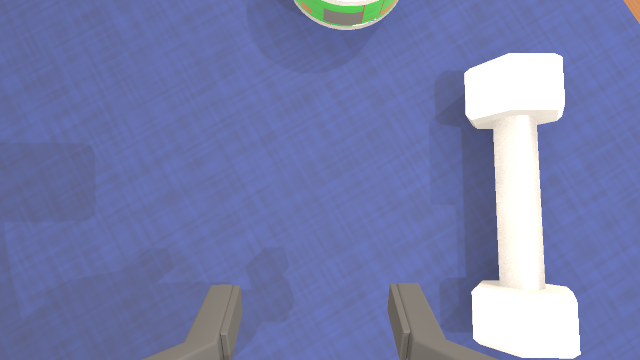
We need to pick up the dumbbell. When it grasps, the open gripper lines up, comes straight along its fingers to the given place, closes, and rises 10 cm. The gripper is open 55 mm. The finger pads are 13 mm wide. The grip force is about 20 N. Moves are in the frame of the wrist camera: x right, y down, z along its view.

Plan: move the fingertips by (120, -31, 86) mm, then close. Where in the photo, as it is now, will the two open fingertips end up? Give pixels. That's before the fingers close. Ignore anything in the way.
(472, 202) and (564, 202)

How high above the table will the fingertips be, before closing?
28 mm

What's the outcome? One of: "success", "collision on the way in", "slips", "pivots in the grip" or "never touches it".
success
